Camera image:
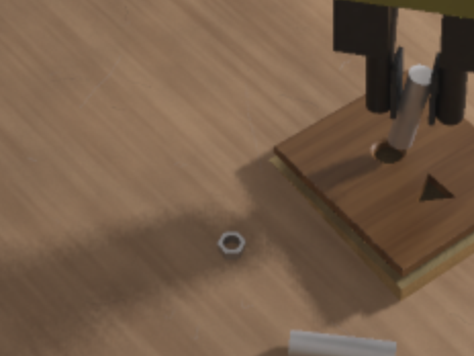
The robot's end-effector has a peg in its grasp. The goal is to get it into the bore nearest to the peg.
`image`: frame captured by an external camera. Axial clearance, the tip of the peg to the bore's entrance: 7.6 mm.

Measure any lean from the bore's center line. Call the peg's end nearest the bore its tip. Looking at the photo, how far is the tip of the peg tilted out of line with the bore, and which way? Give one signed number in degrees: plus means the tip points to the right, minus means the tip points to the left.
-11°

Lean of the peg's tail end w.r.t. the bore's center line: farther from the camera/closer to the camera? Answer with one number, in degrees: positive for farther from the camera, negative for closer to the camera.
-2

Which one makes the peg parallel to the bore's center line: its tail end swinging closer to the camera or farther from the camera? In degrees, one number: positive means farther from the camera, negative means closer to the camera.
+2

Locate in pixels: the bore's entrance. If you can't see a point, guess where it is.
(388, 150)

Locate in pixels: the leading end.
(400, 139)

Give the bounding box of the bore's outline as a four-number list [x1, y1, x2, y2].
[373, 139, 403, 161]

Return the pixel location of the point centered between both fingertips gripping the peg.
(414, 110)

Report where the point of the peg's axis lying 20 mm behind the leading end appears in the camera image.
(411, 107)

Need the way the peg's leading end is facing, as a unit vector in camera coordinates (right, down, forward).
[-0.16, 0.70, 0.69]

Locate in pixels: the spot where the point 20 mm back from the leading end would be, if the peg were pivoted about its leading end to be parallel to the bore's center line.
(401, 105)

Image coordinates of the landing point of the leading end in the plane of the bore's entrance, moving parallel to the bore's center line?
(399, 152)

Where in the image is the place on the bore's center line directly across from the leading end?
(389, 137)
